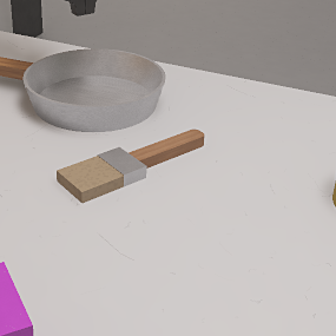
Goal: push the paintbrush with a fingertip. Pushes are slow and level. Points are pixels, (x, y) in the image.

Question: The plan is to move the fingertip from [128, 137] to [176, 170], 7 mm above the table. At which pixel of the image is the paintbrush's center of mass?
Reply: [128, 163]

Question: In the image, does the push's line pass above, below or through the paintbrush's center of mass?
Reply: Above it

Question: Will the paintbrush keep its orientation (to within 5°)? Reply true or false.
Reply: false
